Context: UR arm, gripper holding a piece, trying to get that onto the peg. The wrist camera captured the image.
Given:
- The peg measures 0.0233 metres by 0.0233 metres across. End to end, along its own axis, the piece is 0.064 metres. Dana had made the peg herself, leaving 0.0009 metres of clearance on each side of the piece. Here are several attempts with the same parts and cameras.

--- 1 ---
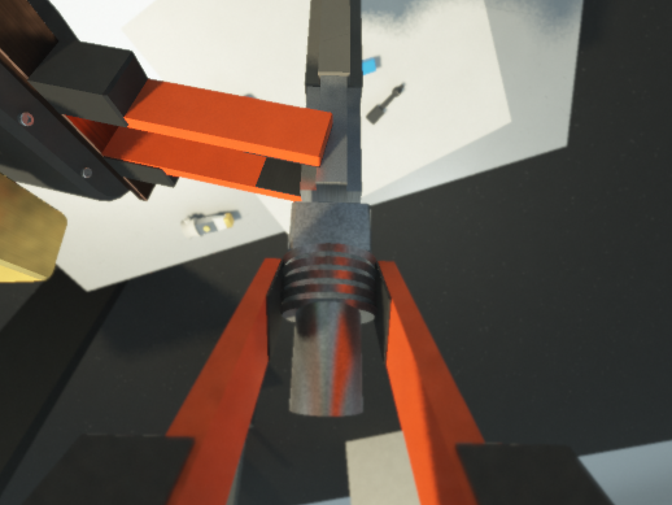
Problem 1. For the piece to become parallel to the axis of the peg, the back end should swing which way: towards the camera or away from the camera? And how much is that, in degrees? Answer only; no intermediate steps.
0°
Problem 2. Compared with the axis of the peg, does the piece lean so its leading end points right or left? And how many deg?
0°
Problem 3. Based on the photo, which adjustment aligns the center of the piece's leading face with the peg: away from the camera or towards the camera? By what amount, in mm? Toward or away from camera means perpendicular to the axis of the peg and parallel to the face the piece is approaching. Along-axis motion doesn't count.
0 mm
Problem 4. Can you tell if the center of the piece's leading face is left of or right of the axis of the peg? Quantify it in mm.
0 mm
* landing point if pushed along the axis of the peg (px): [331, 198]

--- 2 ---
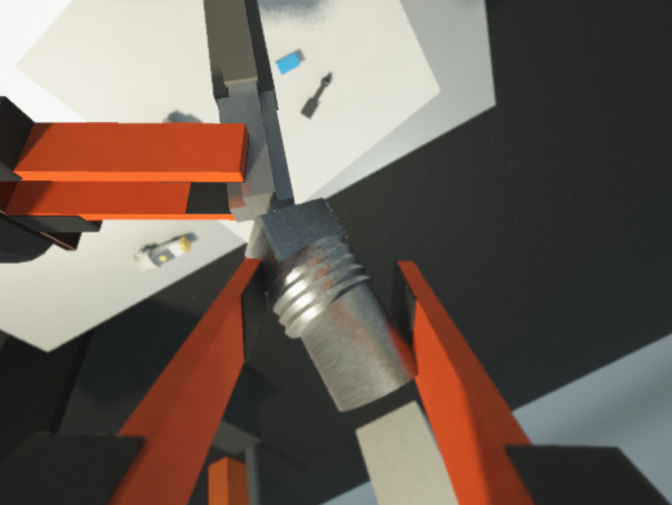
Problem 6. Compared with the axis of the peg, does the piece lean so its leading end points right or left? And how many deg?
left, 18°
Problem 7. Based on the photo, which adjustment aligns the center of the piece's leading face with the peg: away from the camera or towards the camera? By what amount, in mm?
towards, 1 mm
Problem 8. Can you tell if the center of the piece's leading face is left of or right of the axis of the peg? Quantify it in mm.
right, 6 mm
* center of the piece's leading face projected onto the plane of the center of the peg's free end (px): [280, 210]

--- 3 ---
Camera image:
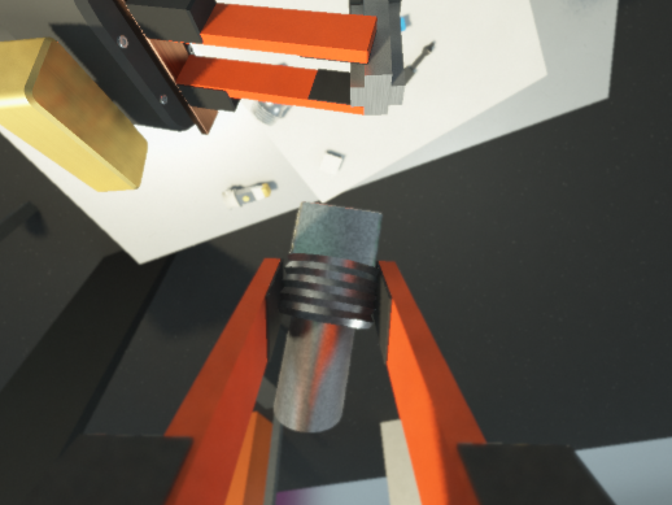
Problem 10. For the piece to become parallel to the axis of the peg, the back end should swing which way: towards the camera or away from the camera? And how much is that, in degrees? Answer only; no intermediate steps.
towards, 9°
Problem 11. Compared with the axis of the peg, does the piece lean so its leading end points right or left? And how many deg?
right, 9°
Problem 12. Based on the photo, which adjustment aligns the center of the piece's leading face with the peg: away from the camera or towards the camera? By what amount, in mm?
away, 5 mm
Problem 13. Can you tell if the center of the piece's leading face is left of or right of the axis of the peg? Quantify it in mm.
left, 14 mm
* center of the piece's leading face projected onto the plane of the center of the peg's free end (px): [344, 89]

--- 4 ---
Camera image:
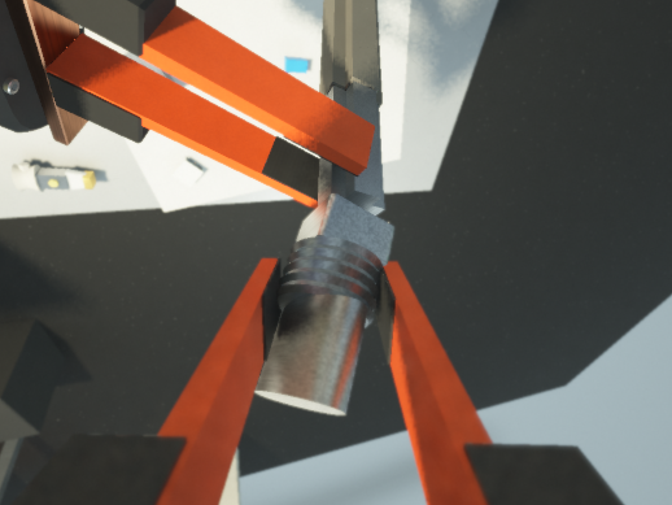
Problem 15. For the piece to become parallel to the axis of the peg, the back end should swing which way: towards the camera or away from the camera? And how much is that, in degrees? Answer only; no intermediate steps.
away, 8°
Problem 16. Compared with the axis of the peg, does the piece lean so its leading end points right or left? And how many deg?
right, 14°
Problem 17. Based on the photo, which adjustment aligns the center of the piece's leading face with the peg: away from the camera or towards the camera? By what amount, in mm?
towards, 3 mm
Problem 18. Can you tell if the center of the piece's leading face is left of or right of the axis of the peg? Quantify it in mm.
left, 2 mm
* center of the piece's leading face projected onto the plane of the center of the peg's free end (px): [346, 211]

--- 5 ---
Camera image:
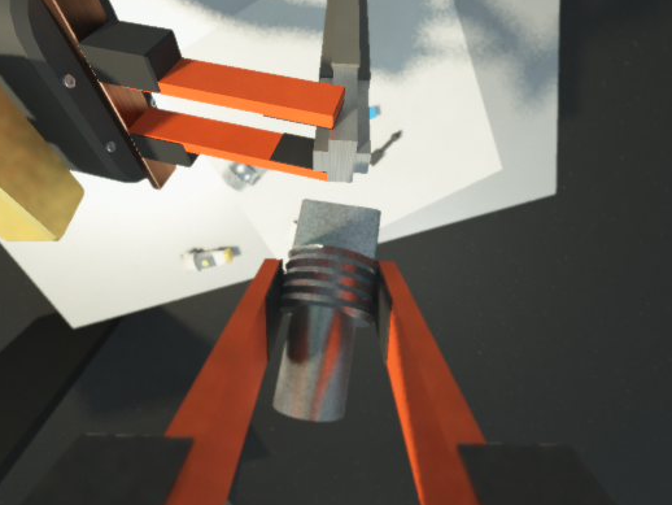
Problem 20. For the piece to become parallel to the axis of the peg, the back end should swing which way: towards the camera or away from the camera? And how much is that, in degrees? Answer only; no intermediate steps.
towards, 13°
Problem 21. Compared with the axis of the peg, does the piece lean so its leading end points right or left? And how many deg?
right, 7°
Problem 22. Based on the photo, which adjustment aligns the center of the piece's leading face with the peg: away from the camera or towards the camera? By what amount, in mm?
towards, 2 mm
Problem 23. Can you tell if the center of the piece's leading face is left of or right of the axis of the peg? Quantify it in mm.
0 mm
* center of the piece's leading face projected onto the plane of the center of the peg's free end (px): [342, 166]

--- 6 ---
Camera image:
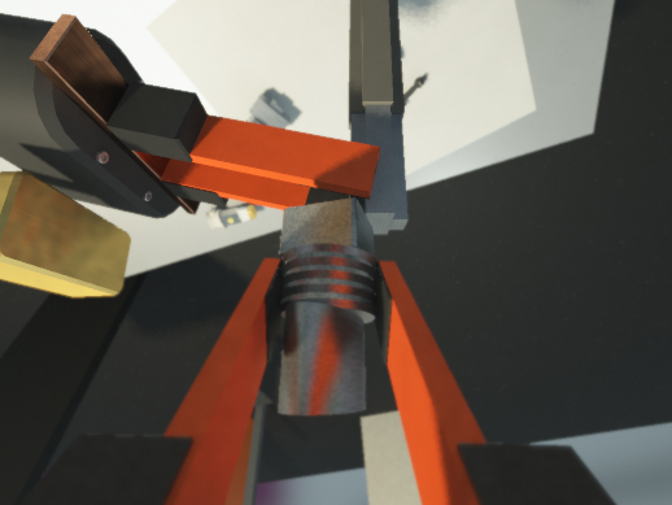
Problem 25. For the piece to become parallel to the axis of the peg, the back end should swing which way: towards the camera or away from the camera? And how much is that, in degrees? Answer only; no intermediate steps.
away, 3°
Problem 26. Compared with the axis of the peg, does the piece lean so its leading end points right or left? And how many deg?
left, 1°
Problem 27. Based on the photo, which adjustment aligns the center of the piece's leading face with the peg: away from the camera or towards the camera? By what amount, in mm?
away, 15 mm
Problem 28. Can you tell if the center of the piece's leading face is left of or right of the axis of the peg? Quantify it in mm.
left, 19 mm
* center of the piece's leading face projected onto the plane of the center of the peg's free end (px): [330, 209]

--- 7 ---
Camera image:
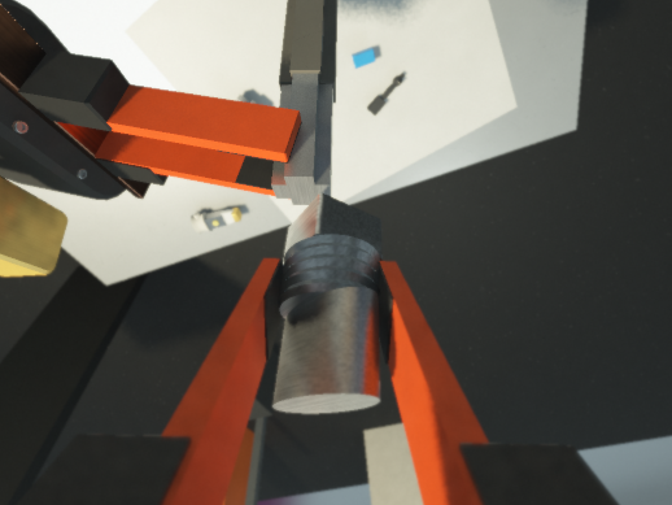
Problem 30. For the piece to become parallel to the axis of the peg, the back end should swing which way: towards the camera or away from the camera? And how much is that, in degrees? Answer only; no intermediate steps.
away, 12°
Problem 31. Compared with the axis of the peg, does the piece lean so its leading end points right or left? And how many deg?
right, 3°
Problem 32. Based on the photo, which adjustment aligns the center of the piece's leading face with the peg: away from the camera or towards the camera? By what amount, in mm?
away, 1 mm
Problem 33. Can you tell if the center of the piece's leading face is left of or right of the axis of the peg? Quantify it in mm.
right, 13 mm
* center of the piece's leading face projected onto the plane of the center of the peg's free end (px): [334, 191]

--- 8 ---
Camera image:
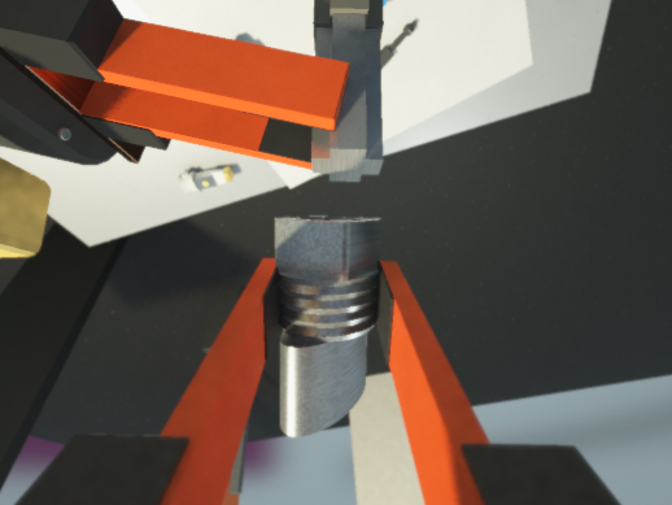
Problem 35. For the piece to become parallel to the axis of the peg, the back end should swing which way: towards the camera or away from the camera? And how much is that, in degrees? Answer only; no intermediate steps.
towards, 21°
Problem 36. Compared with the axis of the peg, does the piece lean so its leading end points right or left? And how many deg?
0°
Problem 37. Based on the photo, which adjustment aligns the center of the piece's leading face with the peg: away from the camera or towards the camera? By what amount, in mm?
towards, 5 mm
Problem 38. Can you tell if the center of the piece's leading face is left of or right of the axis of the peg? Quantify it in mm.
left, 5 mm
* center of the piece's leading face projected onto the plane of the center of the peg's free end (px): [331, 173]
